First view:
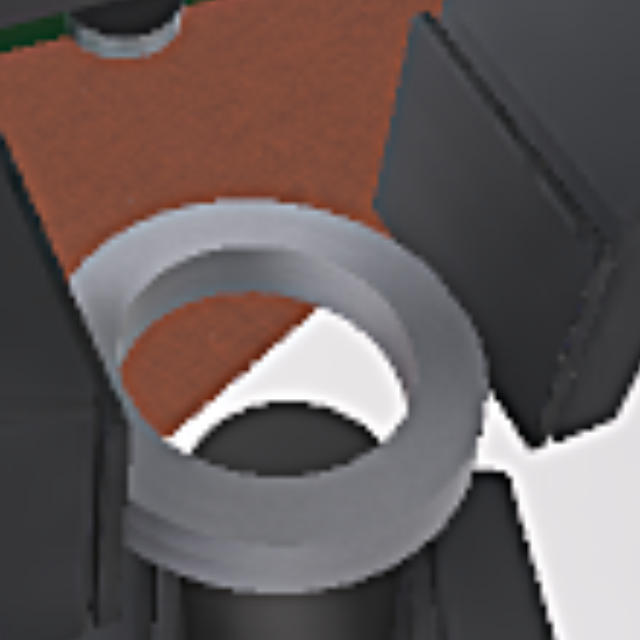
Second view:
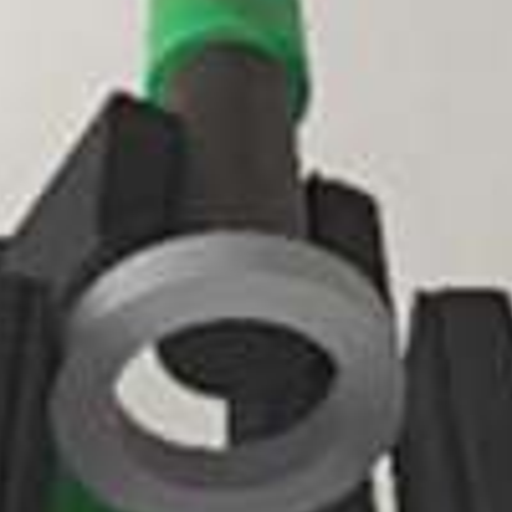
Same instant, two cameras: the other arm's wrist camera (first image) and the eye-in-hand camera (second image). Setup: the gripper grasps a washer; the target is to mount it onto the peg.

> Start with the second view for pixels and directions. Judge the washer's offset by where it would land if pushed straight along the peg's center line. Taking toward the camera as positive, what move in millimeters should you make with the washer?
-3.1 mm

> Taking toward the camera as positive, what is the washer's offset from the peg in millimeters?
3.1 mm

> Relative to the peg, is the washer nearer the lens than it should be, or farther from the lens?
Nearer

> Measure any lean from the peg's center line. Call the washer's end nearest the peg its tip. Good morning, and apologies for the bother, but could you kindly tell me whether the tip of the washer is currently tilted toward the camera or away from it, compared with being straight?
Toward

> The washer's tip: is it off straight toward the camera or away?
Toward, by 2°.

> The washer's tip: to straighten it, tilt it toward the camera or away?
Away, by 2°.

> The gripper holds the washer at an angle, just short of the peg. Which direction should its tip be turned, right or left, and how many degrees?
Right, 3 degrees

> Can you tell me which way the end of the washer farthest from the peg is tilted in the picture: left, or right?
Right

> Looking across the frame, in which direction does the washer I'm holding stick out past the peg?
To the left.
